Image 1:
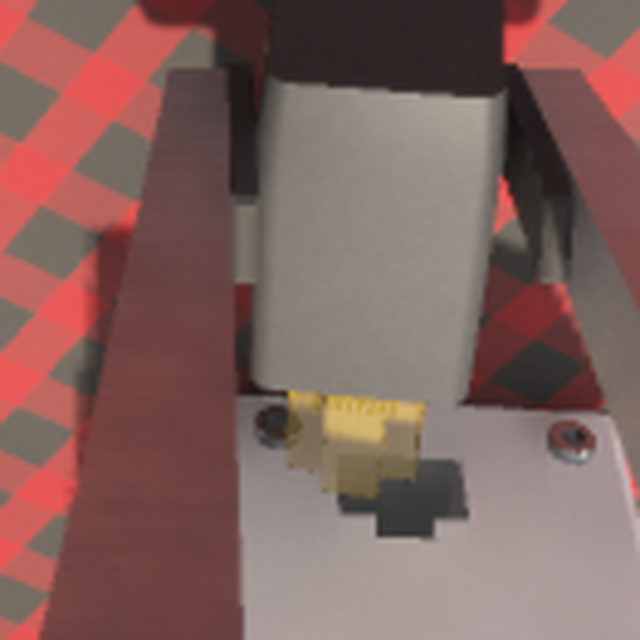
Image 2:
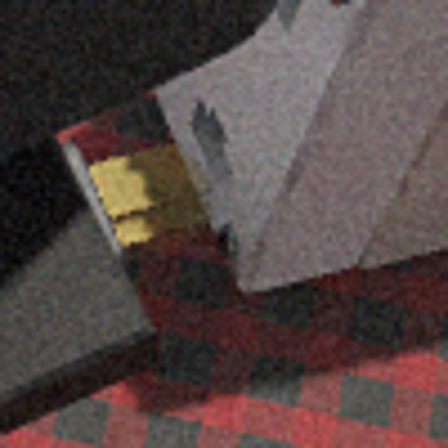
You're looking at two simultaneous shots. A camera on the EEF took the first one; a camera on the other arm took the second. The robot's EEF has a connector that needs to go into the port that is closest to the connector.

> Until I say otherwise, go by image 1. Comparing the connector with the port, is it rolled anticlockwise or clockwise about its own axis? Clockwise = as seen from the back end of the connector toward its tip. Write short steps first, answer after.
Across its tip, its midline runs from [288, 439] to [415, 451]
Matched to the port, that would run from [287, 445] to [415, 445]
So it's rolled about 7° clockwise
Final answer: Clockwise

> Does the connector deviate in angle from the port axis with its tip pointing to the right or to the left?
Right

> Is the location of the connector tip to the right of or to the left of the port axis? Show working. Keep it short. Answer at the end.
Tip at [351, 445], port at [401, 487]
Gap along the axis ≈ 4.7 mm
Pushed straight in, it lands at [345, 478]
Its miss has a component of 56.3 px to the left
Scale that way ≈ 10.95 px/mm
Offset = 56.3 / 10.95 = 5.1 mm
Final answer: Left

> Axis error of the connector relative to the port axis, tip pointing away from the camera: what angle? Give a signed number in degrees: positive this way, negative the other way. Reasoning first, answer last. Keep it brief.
If it were straight, the connector would be seen about 41° from end-on
It's seen about 36° from end-on
Its back end leans 41 - 36 = 5° nearer to the camera, so its tip points further from the camera
Final answer: 5
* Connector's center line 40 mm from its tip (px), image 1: [379, 129]
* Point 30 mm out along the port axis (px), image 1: [454, 250]
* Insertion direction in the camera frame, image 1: [-0.08, 0.80, 0.60]
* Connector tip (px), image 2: [190, 190]
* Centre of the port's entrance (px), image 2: [211, 147]
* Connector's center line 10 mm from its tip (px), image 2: [122, 209]
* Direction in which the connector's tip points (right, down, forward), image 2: [0.93, -0.29, 0.23]
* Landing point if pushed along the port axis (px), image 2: [224, 181]
